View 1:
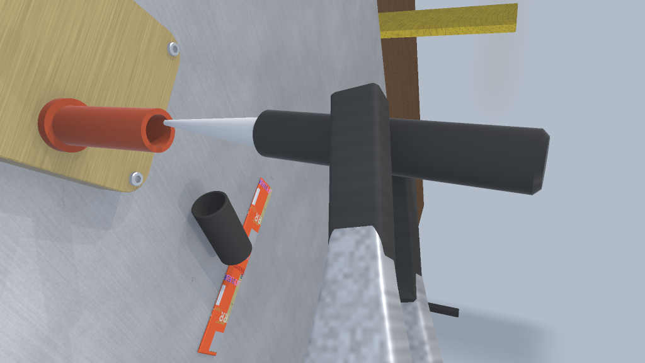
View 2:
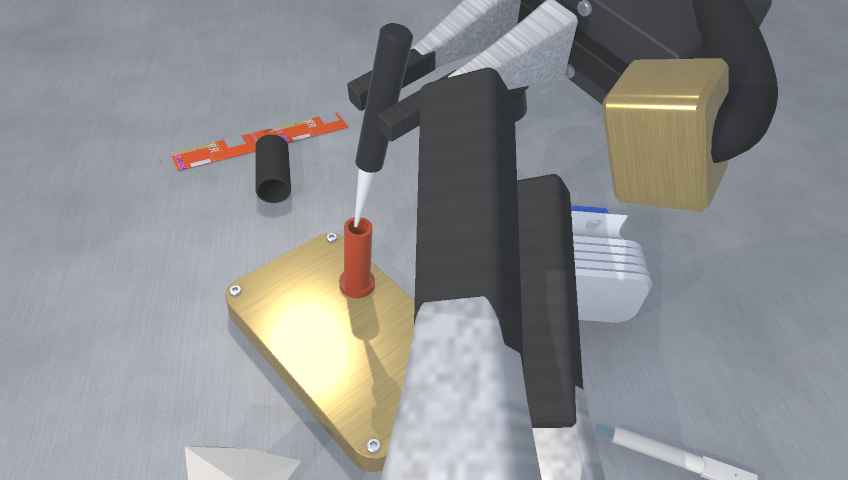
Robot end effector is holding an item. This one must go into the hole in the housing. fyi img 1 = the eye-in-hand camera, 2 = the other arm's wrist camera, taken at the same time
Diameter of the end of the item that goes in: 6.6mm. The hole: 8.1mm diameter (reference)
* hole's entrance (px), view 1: [158, 130]
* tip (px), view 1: [165, 122]
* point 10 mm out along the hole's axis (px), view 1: [190, 132]
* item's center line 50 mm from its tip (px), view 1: [347, 142]
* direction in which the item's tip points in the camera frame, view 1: [-0.86, -0.14, 0.50]
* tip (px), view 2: [355, 225]
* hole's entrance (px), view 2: [358, 226]
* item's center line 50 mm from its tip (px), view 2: [378, 120]
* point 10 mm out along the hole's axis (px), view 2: [358, 207]
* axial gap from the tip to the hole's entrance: 2.3 mm
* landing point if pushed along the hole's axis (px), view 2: [355, 230]
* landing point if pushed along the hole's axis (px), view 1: [158, 122]
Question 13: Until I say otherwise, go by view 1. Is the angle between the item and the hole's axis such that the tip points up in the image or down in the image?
up
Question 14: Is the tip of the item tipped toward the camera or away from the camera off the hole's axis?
away
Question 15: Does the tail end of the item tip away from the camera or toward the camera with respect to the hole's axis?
toward
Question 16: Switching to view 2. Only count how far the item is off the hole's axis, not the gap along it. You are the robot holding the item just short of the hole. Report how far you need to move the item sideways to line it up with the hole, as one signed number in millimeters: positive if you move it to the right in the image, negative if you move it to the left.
+0.9 mm
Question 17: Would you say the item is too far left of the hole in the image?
Yes
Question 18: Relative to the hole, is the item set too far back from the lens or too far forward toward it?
Too far forward toward the lens, 1.8 mm.
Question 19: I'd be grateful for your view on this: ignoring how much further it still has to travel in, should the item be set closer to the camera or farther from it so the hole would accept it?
farther
